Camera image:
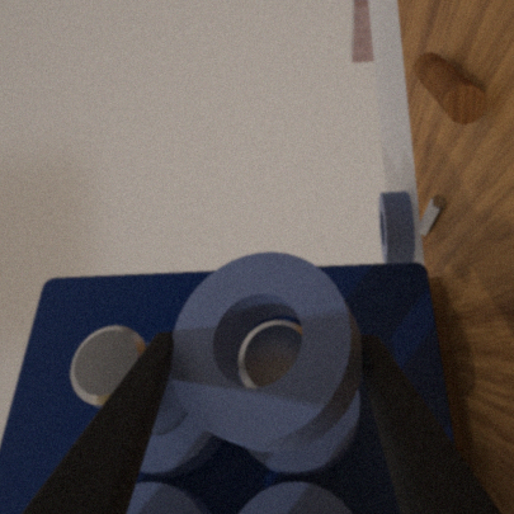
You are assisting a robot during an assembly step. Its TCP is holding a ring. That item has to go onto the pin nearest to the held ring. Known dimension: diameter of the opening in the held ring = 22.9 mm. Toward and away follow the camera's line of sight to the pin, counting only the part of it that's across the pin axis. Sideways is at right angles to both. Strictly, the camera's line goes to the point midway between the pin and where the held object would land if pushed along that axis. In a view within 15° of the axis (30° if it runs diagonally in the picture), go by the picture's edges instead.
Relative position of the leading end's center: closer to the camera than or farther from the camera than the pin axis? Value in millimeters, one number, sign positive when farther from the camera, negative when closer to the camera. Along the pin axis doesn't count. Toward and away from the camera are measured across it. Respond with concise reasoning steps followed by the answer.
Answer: Leading end at [277, 357], pin at [277, 357]
Gap along the axis ≈ 4.4 mm
Pushed straight on, it lands at [279, 361]
Its miss has a component of 4.9 px closer to the camera
Scale that way ≈ 3.65 px/mm
Offset = 4.9 / 3.65 = 1.3 mm
So: -1.3

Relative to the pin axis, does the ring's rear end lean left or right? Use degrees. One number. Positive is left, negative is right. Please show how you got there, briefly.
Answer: Leading end at [277, 357]
10 mm back along its center line: [265, 346]
If it were straight, that would be at [272, 345]
The difference has a component of 7.1 px left
At about 4.03 px/mm, that's 7.1 / 4.03 = 1.8 mm
Its rear end leans asin(1.8 / 10) = 10° that way, so its leading end points right
So: +10
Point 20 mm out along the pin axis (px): [267, 333]
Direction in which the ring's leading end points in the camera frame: [0.30, 0.52, 0.80]
